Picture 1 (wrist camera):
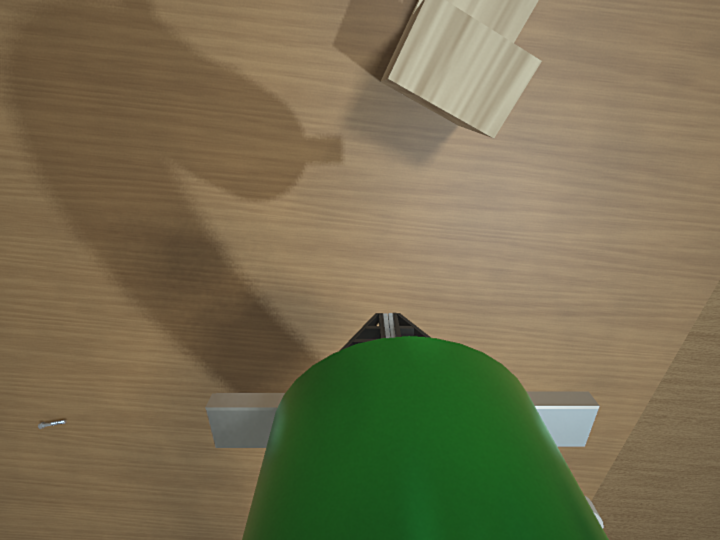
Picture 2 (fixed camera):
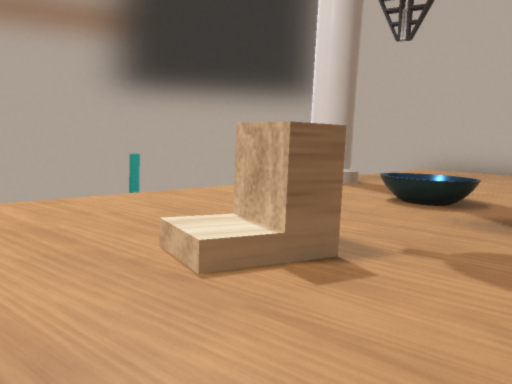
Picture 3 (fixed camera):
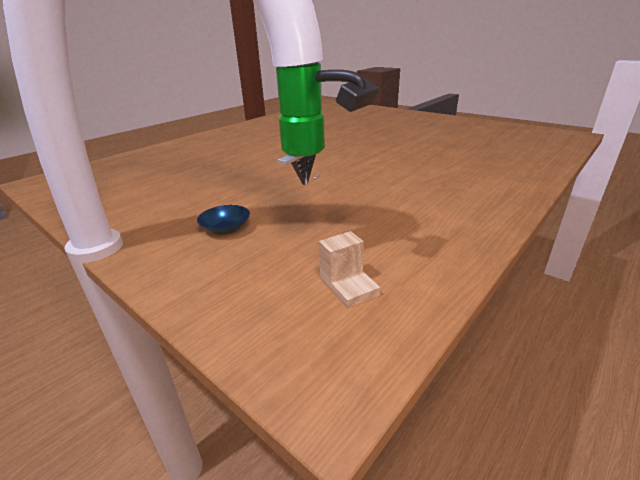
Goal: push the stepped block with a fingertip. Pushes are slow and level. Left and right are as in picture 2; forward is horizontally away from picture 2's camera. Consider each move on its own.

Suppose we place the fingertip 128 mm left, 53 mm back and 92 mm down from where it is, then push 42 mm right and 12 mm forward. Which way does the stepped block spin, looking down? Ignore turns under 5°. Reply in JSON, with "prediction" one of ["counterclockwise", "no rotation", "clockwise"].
{"prediction": "clockwise"}

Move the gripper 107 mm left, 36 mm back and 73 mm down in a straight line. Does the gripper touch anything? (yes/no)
yes

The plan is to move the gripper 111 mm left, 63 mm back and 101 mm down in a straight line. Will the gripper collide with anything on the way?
Yes

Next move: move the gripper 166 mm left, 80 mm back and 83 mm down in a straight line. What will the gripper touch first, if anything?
Nothing
